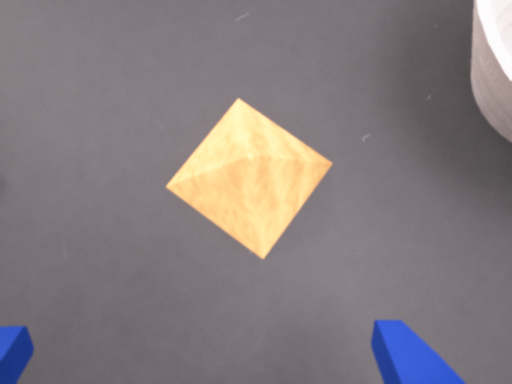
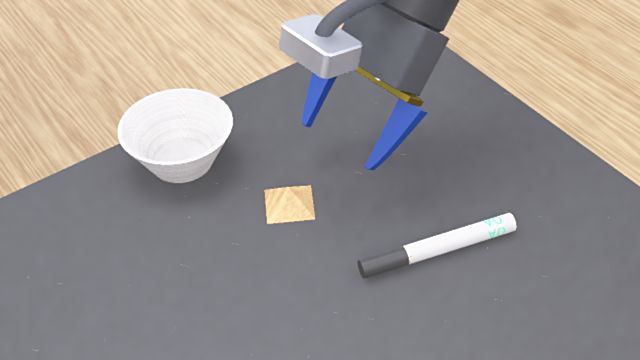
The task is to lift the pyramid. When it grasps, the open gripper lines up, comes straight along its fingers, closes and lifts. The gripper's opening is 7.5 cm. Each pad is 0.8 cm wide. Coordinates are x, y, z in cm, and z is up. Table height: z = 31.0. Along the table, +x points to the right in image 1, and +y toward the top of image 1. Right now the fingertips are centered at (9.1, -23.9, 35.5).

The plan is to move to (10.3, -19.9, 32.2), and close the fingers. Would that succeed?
No

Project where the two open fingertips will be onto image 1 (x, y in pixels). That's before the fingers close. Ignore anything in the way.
(137, 194) and (370, 191)

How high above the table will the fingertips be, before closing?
1.2 cm

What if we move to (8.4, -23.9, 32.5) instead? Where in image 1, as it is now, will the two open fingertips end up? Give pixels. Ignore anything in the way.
(57, 325) and (316, 321)
